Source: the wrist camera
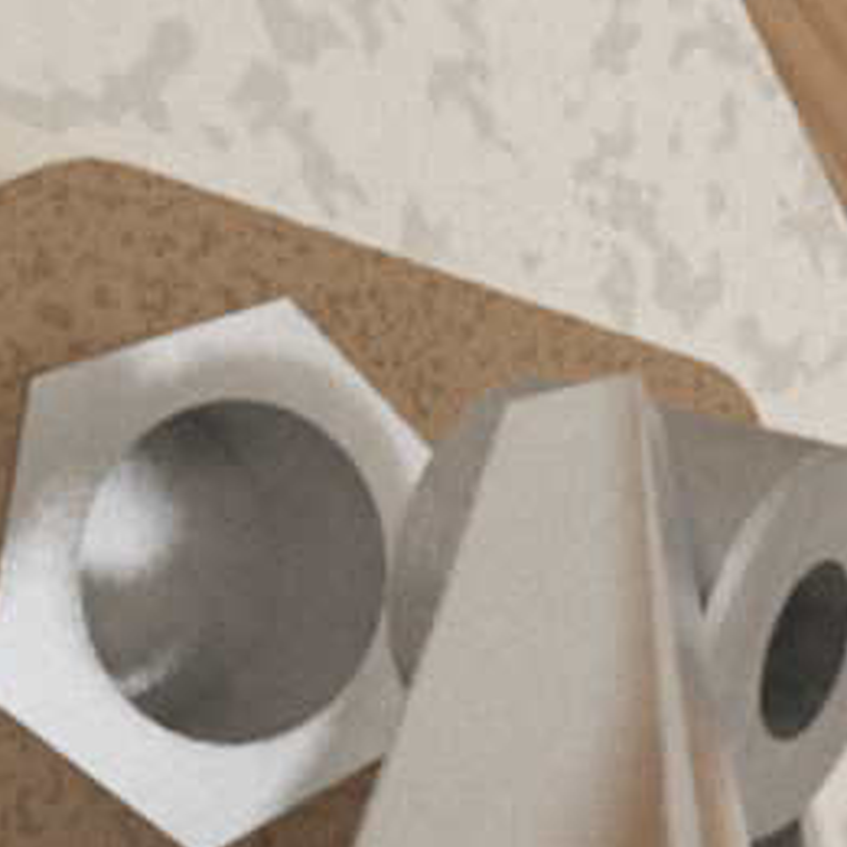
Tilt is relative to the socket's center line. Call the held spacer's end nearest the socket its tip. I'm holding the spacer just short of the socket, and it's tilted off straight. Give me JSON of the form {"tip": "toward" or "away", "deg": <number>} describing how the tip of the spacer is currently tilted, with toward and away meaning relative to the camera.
{"tip": "toward", "deg": 14}

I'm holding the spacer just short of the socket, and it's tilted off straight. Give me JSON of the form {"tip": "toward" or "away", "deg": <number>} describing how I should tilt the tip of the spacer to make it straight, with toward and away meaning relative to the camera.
{"tip": "away", "deg": 14}

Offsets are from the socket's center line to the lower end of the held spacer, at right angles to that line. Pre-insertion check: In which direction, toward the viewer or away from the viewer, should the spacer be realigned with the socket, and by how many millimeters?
Toward the viewer, 10.3 mm

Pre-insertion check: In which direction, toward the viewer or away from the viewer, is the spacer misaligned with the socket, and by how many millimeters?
Away from the viewer, 10.3 mm

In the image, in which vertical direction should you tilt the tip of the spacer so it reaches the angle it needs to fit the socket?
Down

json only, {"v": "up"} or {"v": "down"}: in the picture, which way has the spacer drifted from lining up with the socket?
{"v": "up"}

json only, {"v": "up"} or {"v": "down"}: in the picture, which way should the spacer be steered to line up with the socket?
{"v": "down"}

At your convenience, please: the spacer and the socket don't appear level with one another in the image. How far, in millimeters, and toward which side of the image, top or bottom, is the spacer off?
Toward the top, 2.4 mm
